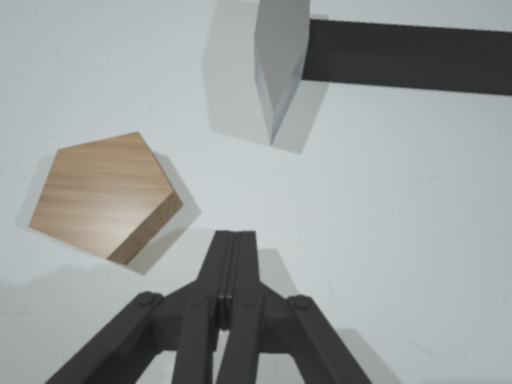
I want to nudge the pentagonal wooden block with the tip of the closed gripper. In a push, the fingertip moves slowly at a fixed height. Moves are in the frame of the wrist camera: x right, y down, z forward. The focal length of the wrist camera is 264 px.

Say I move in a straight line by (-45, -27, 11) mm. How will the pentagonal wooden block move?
It slides, and turns counterclockwise by about 25° (seen from above).

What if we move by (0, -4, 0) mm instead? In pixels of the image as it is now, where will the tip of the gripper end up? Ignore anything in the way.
(236, 236)
